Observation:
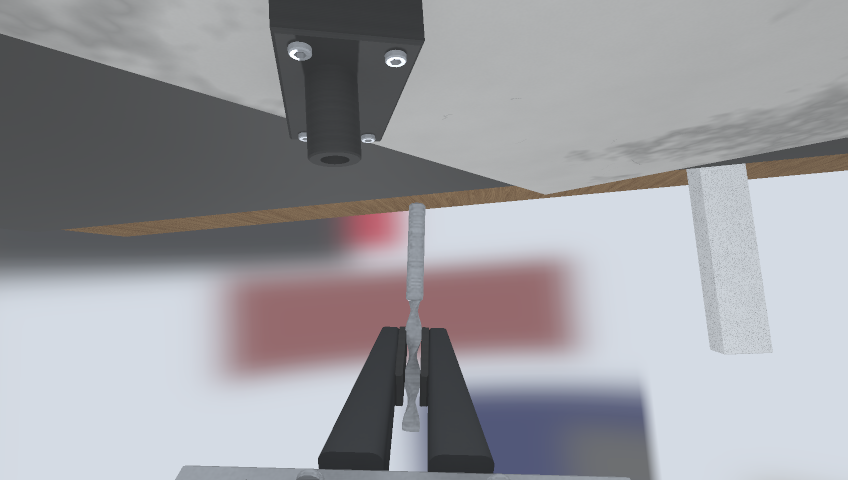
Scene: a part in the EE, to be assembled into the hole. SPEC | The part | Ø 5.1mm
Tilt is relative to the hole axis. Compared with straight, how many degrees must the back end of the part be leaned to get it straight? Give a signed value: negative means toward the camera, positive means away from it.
+5.1°
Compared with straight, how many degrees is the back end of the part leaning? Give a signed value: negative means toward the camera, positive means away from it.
-5.1°
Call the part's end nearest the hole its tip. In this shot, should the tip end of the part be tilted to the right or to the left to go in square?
It should be tilted to the left.
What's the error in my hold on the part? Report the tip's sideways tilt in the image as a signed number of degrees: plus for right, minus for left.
5.7°
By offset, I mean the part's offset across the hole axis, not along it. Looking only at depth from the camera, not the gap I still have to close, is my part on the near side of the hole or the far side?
It's on the far side.
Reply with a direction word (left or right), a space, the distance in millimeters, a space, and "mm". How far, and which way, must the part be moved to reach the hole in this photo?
left 21.5 mm
